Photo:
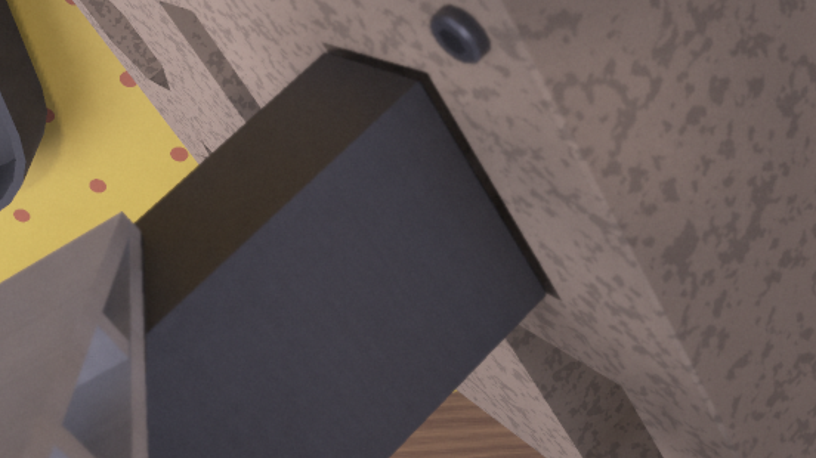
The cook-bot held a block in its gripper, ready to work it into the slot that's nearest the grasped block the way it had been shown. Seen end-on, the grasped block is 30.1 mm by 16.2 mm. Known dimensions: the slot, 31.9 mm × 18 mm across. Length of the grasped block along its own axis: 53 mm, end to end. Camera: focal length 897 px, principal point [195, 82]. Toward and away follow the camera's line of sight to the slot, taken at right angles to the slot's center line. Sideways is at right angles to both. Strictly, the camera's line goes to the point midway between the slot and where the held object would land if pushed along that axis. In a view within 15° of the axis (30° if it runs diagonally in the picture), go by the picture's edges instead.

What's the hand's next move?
It's lined up and straight, so guide it straight in.

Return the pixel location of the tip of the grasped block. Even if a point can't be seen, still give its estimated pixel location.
[436, 169]

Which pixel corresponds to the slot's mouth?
[439, 169]

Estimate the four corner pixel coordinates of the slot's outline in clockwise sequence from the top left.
[321, 41], [427, 72], [563, 302], [449, 241]

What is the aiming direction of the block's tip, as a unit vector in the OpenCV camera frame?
[0.74, -0.65, 0.19]

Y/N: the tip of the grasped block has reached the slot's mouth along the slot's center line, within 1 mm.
Yes

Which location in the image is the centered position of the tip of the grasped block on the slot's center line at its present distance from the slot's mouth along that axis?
[438, 170]

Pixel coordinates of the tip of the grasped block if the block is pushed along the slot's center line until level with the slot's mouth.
[437, 168]
